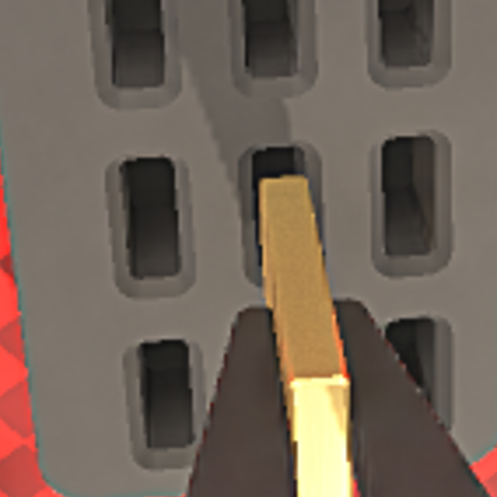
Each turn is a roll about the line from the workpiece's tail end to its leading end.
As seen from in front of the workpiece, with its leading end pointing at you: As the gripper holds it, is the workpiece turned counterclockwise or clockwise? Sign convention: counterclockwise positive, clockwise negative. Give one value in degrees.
0
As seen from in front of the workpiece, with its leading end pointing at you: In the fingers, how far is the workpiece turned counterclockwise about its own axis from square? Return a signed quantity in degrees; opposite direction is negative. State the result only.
0
